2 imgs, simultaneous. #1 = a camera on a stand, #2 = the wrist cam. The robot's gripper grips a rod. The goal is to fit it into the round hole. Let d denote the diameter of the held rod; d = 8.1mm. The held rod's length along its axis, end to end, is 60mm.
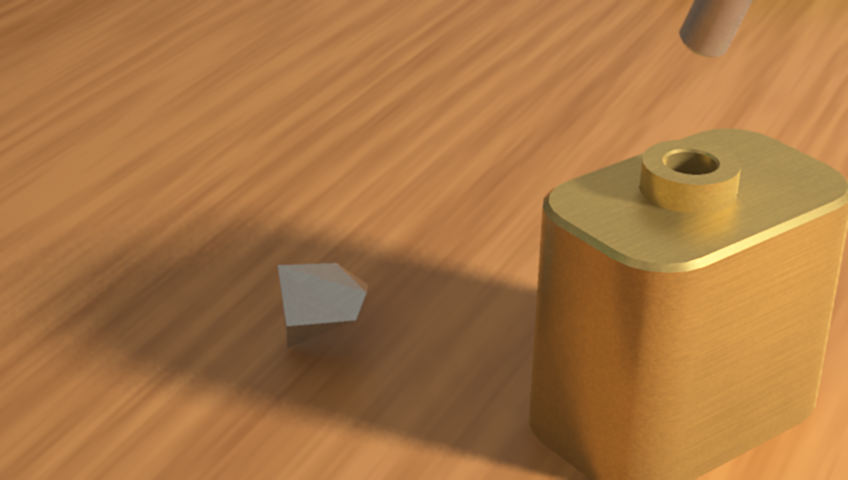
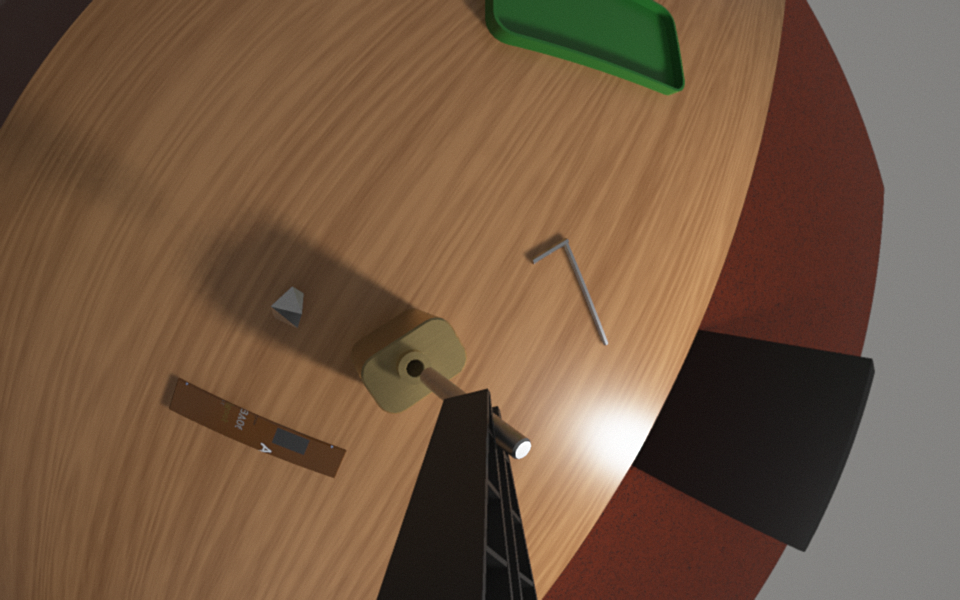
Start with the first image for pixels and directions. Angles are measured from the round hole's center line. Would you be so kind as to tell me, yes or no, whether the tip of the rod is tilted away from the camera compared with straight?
Yes
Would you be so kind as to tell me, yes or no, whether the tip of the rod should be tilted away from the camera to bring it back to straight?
No
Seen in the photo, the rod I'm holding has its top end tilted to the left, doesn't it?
No
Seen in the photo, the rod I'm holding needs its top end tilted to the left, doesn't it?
Yes
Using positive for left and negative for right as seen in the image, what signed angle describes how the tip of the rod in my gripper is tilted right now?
17.4°
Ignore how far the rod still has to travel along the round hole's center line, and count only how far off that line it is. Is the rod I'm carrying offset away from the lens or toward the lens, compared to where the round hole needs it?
It's offset away from the lens.
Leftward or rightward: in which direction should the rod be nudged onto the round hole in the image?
Rightward
